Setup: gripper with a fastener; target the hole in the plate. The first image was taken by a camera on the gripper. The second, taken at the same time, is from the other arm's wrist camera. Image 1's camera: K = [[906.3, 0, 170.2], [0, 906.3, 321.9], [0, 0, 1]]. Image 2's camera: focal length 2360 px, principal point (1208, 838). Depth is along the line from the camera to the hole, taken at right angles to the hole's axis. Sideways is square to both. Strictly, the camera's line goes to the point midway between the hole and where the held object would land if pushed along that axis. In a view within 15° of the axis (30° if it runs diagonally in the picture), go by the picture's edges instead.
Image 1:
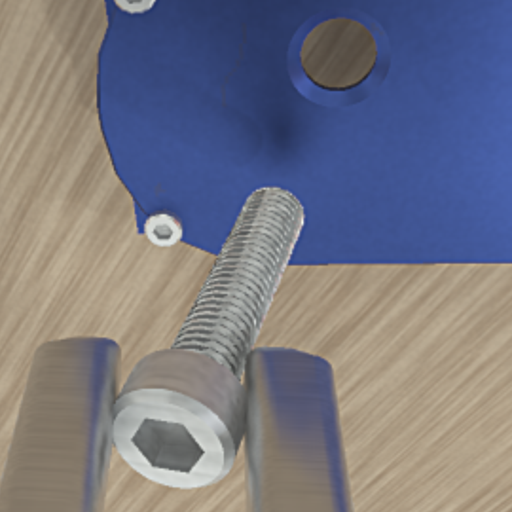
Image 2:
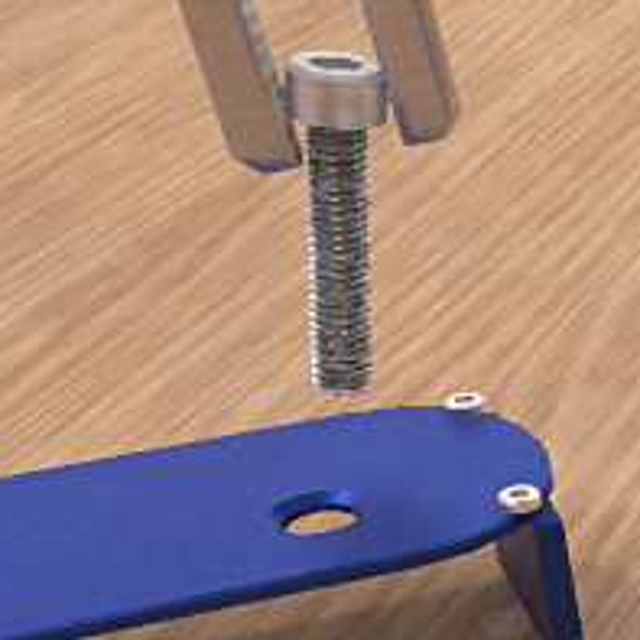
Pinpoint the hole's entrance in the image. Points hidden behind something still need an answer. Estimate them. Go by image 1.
(338, 59)
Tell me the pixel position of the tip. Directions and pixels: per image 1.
(274, 212)
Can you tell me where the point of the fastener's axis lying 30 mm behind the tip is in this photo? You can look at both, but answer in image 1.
(178, 422)
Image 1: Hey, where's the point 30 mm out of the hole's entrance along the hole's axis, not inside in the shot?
(343, 226)
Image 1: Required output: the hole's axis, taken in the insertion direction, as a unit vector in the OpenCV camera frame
[0.13, -0.60, 0.79]
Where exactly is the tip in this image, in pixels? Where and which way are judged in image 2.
(342, 384)
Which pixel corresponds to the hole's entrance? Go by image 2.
(317, 511)
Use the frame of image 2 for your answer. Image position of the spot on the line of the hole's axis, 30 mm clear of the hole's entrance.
(246, 218)
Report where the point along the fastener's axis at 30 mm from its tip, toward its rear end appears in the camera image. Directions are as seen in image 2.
(336, 88)
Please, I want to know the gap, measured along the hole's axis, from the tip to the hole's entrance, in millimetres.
8 mm
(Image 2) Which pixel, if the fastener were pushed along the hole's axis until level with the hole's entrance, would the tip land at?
(358, 453)
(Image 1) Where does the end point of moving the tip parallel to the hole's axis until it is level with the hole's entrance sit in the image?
(277, 174)
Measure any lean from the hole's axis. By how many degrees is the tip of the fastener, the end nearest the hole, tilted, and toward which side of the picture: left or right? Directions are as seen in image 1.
11° to the right
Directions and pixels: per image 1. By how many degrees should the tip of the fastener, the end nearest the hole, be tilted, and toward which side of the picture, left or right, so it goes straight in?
11° to the left
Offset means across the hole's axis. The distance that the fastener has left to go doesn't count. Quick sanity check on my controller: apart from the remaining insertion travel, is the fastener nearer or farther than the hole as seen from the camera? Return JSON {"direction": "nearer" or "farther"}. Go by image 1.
{"direction": "farther"}
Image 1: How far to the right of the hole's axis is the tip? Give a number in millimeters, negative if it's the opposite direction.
-5
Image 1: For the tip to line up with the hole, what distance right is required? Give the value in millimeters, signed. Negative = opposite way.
5
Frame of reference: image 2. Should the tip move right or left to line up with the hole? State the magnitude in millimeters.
Left, 5 mm
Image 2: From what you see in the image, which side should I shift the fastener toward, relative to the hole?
The left
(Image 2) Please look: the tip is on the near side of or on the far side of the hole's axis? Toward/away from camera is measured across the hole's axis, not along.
Far side
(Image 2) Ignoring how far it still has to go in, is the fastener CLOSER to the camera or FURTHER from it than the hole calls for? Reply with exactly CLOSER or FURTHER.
FURTHER
